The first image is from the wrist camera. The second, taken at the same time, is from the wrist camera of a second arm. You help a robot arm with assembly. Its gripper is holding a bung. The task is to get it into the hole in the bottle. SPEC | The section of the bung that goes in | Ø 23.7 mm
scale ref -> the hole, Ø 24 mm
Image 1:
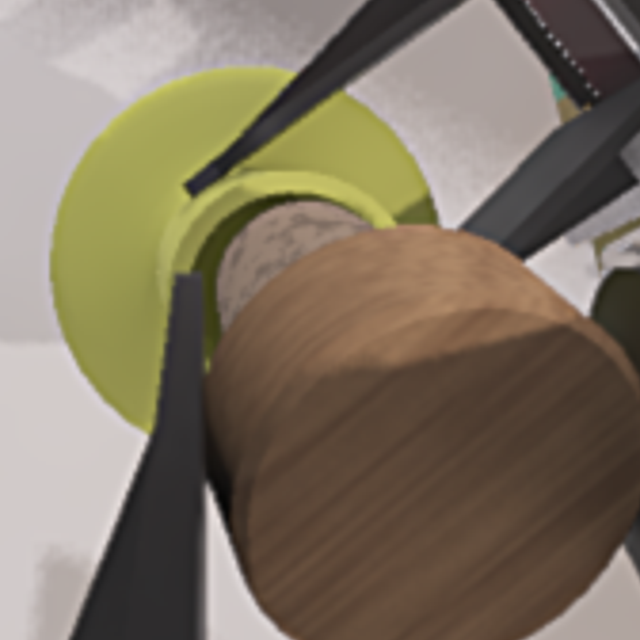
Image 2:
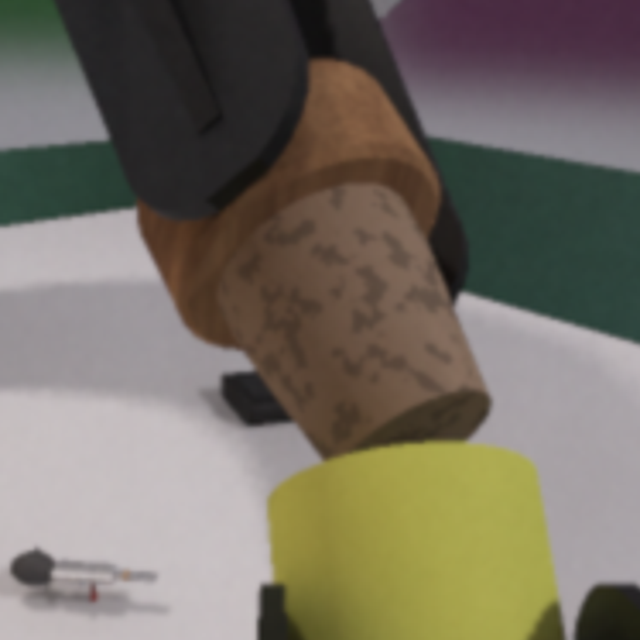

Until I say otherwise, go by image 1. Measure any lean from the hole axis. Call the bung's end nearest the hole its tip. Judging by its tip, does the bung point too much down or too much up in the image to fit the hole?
up
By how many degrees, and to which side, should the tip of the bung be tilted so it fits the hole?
8° to the right
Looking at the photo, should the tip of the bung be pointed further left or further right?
It should be pointed further right.
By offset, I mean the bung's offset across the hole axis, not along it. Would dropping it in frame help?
Yes
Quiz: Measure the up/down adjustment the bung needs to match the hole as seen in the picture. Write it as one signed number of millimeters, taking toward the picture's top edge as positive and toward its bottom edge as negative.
-2.4 mm
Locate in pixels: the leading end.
(300, 281)
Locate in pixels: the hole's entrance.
(294, 298)
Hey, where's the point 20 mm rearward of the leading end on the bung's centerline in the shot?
(363, 372)
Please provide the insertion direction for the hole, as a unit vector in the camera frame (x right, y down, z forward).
[-0.04, -0.01, 1.00]
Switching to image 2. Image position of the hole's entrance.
(400, 494)
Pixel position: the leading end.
(415, 442)
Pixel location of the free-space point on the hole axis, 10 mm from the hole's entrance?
(389, 407)
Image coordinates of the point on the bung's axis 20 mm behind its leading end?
(333, 298)
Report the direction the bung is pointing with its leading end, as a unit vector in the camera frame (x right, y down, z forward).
[0.41, 0.84, -0.36]
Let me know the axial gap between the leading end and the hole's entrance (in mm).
5.1 mm
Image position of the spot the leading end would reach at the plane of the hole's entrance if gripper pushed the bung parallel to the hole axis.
(421, 488)
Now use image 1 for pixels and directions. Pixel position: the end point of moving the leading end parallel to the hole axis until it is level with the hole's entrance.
(293, 277)
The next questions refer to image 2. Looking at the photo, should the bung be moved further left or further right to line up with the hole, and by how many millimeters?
Further left, 2.2 mm
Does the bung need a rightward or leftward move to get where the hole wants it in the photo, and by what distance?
Leftward, 2.2 mm
